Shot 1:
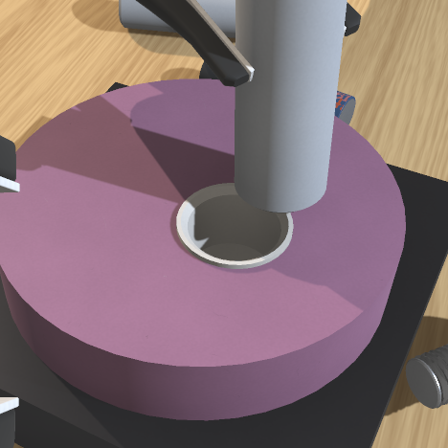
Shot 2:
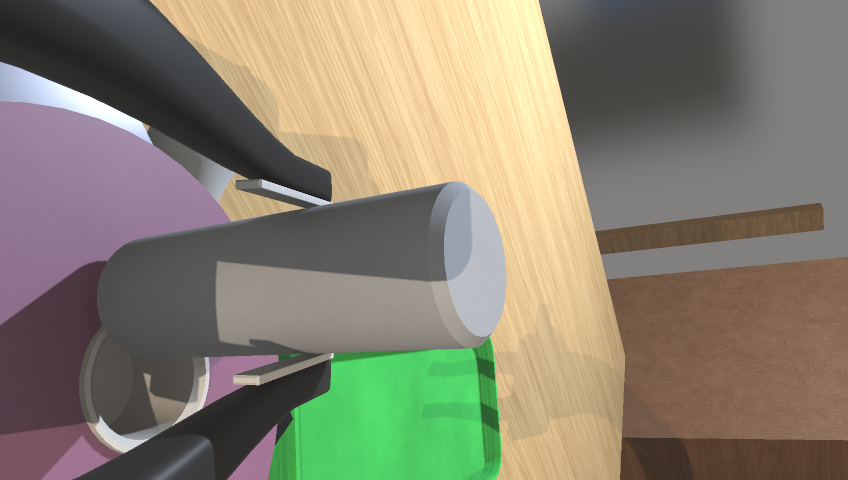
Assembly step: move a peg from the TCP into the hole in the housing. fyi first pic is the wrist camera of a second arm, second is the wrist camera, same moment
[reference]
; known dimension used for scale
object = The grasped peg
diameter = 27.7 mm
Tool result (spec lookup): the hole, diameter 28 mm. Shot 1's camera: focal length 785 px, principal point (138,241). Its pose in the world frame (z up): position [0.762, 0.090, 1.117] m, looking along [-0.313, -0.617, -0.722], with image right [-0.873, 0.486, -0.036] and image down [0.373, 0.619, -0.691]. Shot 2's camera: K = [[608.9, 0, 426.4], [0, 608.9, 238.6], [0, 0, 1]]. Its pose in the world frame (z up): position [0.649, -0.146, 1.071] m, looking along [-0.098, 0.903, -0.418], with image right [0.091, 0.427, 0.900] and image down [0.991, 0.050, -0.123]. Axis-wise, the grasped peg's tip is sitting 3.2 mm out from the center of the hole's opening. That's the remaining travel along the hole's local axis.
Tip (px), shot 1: (279,186)
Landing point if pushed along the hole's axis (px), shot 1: (278,194)
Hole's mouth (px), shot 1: (234,221)
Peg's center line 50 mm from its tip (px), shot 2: (321,279)
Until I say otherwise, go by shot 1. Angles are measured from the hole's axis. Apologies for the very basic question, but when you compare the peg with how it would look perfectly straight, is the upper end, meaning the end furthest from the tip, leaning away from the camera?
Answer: Yes
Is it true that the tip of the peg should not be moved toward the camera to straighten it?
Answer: Yes
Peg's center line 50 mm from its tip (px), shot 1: (288,38)
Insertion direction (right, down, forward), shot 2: [-0.90, 0.12, 0.42]
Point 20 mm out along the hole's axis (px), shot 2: (218,374)
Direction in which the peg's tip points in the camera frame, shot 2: [-0.87, 0.12, 0.48]
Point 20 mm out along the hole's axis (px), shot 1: (238,171)
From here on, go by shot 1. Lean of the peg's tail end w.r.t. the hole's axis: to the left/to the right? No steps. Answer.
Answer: Left
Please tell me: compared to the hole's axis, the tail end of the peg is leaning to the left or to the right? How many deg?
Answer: Left, 3°
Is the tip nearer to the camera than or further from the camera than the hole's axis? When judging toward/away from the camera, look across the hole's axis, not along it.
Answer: Further
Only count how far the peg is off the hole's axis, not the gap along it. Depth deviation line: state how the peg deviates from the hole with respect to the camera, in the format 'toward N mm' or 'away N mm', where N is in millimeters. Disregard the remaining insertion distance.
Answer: away 13.7 mm
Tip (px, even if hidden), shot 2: (149,297)
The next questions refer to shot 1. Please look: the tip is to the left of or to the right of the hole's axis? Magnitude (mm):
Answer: Right, 12.4 mm
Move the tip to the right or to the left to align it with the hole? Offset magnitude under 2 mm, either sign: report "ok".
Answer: Left
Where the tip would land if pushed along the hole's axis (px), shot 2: (140,299)
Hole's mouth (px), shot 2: (153,376)
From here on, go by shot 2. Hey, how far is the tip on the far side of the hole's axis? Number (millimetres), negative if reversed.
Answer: -3.4
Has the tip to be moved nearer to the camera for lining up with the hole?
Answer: No
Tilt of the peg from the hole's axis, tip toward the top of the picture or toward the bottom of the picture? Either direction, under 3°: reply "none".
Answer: none
